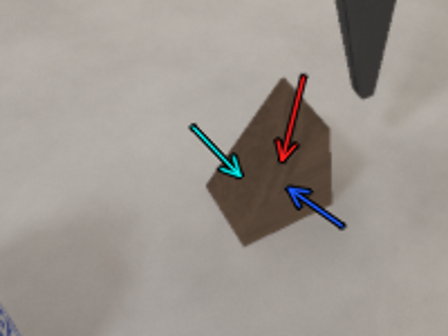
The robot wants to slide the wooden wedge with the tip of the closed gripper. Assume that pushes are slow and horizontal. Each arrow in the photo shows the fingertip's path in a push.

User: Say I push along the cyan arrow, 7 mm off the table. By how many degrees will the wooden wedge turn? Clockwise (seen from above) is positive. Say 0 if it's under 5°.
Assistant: -11
